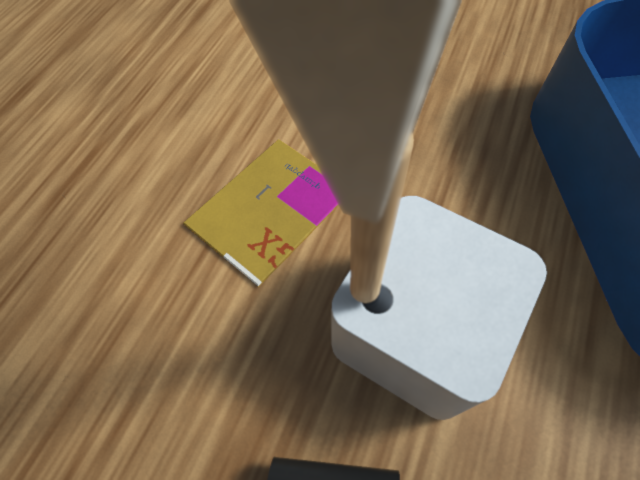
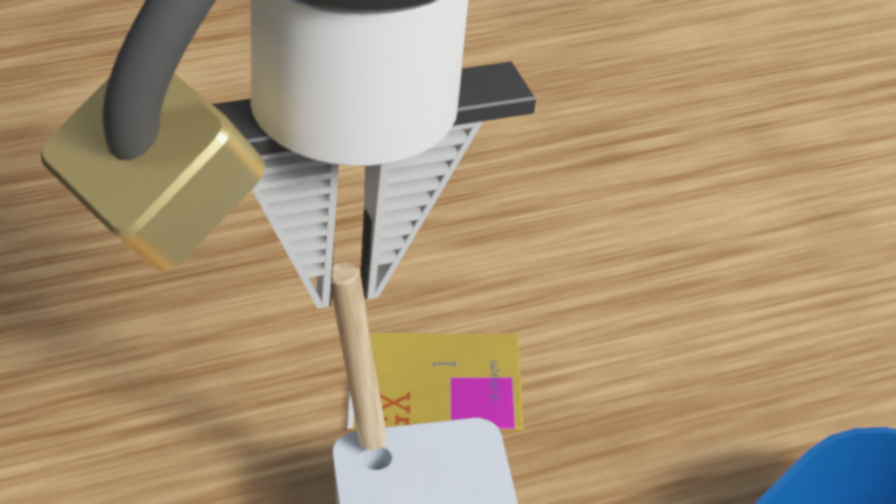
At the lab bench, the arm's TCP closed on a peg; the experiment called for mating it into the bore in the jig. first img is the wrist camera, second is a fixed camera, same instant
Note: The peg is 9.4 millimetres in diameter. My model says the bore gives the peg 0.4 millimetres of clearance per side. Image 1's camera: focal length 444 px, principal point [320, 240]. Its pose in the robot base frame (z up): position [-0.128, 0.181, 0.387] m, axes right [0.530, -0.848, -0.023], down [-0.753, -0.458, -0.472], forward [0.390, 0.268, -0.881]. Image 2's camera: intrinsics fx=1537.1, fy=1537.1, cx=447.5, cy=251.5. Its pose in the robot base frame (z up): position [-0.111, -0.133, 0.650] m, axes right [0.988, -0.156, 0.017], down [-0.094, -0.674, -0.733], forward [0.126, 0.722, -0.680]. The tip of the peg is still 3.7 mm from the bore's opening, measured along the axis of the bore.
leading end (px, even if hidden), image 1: [364, 289]
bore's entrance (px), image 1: [376, 298]
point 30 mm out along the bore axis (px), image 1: [386, 258]
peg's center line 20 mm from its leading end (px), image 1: [367, 268]
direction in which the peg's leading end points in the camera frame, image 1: [0.06, 0.39, 0.92]
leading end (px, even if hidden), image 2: [373, 440]
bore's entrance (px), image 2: [376, 457]
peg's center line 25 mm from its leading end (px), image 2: [364, 392]
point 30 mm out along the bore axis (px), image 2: [375, 397]
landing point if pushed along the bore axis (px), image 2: [373, 447]
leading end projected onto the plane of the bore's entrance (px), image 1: [364, 293]
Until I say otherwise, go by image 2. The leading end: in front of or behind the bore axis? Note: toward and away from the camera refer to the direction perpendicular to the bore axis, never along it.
behind
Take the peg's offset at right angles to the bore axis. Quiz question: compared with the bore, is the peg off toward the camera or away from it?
Away from it
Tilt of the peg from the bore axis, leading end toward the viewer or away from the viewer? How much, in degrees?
2° away
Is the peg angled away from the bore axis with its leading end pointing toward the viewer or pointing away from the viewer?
away
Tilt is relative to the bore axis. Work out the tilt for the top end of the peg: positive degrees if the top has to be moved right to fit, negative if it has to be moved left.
+5°
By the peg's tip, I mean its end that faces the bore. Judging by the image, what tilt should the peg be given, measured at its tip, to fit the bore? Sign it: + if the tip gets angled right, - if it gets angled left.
-5°
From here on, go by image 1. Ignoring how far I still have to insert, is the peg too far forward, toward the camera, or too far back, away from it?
It's too far back.
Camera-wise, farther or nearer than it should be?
Farther
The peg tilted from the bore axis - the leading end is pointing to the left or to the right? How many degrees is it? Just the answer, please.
1° right
